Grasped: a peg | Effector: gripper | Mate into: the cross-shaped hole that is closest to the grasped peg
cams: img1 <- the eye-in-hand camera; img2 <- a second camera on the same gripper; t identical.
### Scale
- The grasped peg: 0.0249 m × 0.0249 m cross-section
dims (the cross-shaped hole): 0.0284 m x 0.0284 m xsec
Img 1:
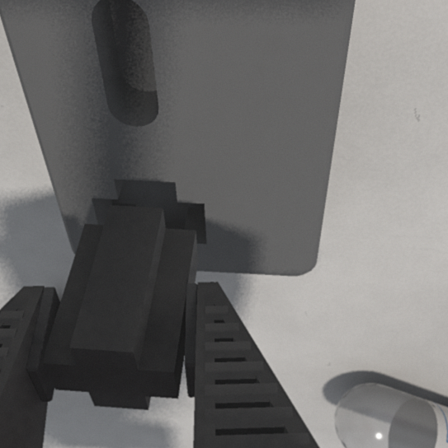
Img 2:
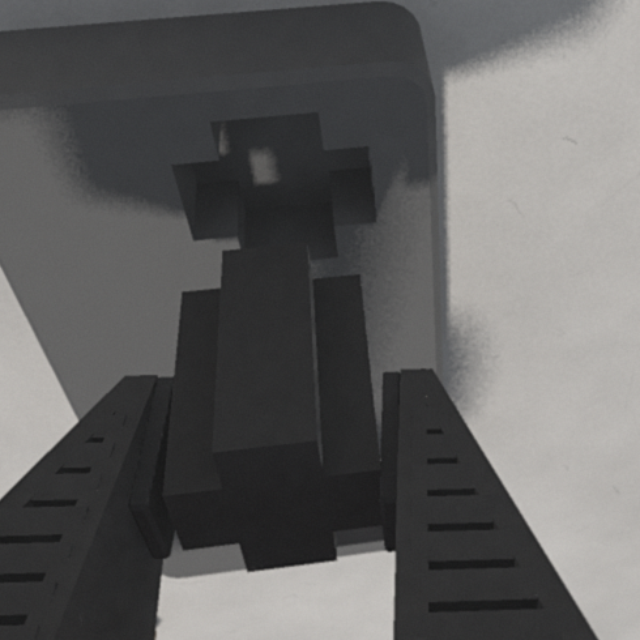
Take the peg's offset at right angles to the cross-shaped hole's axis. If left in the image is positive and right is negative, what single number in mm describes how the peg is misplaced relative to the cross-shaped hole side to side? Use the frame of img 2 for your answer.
+1 mm
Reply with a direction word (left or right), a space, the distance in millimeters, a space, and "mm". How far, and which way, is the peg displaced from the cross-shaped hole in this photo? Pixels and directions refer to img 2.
left 1 mm
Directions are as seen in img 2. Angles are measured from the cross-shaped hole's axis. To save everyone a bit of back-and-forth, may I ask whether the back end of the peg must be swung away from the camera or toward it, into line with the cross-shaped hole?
Away
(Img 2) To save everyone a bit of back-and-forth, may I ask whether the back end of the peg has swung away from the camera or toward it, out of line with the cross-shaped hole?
Toward
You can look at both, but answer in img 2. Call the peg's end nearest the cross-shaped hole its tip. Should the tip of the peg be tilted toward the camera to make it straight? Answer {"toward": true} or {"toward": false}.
{"toward": true}
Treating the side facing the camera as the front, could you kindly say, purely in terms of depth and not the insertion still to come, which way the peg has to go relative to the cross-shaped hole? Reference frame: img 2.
Toward the front
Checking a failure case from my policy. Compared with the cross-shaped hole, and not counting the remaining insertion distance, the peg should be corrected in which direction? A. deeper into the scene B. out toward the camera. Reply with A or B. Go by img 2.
B
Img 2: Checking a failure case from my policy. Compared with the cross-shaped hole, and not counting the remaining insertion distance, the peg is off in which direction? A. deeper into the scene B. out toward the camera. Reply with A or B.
A
